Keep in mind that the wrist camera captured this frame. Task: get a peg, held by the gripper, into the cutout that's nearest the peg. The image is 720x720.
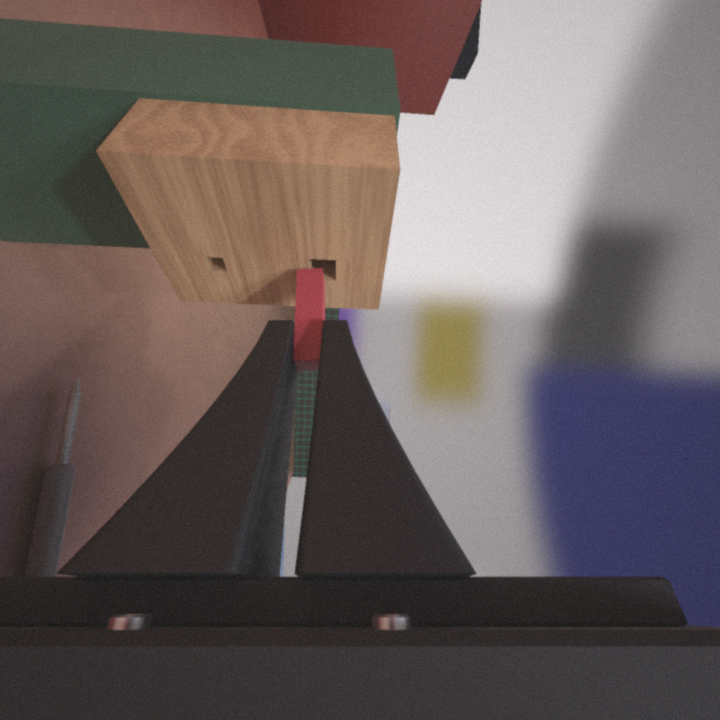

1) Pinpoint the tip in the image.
x=311, y=275
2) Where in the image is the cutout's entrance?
x=322, y=269
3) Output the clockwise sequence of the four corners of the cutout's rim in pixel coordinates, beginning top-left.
x=308, y=258, x=335, y=260, x=335, y=280, x=310, y=279
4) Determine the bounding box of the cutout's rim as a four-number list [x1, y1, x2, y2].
[308, 258, 335, 280]
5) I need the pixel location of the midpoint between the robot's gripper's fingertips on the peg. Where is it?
x=311, y=336
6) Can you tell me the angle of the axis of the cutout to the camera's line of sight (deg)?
43
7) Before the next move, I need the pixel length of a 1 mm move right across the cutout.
3.6
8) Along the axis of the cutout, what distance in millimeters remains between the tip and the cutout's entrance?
0.9 mm
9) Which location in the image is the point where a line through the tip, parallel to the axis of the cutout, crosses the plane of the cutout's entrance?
x=311, y=273
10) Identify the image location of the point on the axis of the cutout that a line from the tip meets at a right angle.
x=322, y=272
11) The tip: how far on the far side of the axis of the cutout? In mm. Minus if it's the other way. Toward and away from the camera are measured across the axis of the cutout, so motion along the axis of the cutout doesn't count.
2.0
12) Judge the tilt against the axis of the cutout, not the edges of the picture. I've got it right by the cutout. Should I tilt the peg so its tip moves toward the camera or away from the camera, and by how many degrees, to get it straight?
Tip away from the camera, 9°
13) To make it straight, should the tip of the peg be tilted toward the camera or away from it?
The tip should be tilted 9° away from the camera.
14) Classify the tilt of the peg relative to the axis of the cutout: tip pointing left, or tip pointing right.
left
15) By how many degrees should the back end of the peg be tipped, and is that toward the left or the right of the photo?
4°, toward the left.
